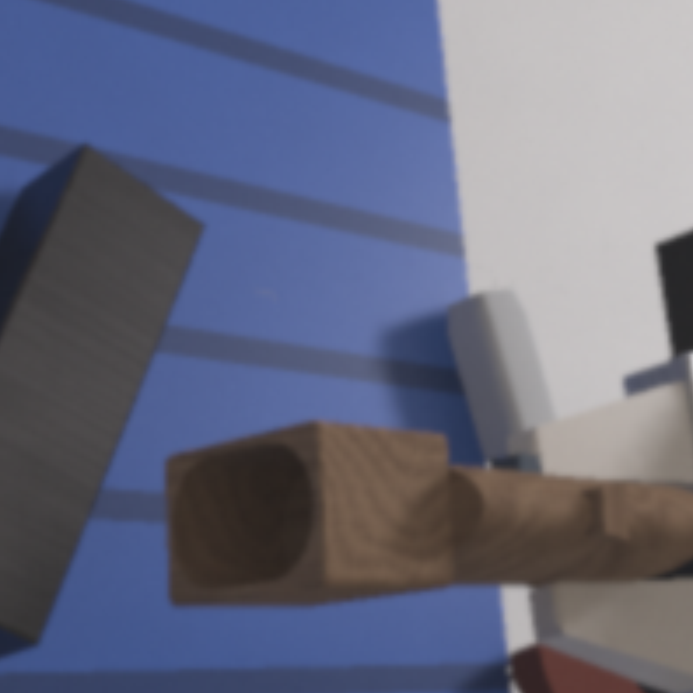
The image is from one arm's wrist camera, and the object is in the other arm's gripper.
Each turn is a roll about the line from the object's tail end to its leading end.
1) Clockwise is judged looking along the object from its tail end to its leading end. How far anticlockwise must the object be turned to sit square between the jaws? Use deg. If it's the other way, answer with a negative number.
-5

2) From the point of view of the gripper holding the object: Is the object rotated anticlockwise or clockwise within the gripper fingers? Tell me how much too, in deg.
5 deg anticlockwise

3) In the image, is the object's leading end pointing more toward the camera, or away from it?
Toward
